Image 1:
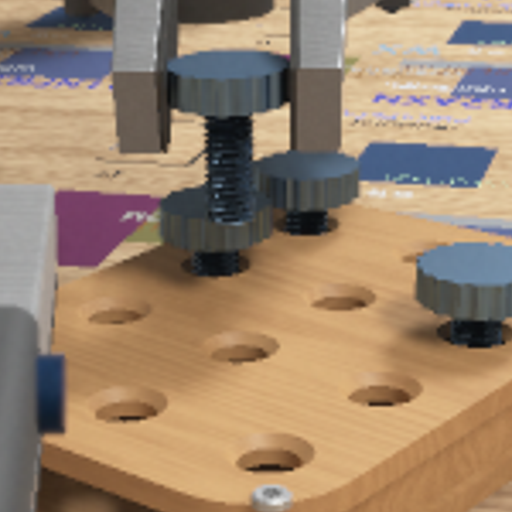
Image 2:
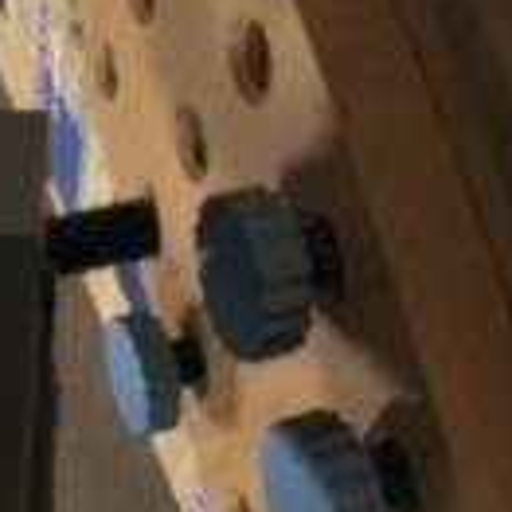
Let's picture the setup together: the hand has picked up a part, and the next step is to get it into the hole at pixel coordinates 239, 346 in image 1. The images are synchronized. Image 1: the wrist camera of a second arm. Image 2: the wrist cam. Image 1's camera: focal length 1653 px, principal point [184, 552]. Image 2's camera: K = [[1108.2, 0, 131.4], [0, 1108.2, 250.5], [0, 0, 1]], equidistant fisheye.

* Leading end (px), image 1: [230, 219]
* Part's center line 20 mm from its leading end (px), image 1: [228, 118]
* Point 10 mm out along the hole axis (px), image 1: [238, 297]
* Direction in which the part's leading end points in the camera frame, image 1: [0.03, 0.87, 0.50]
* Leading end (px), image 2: [151, 227]
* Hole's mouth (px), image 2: [190, 143]
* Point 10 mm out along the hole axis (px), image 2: [136, 153]
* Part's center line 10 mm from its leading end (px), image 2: [88, 240]
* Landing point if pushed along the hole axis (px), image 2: [252, 206]
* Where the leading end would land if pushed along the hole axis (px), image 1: [232, 299]
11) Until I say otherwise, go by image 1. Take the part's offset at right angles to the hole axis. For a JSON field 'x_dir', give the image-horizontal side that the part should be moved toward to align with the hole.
right
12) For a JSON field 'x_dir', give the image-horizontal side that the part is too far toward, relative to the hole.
left
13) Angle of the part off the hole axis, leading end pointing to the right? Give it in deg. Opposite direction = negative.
0
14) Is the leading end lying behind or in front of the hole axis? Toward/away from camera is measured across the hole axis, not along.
Behind
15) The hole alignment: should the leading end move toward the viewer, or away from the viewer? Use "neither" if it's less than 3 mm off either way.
Toward
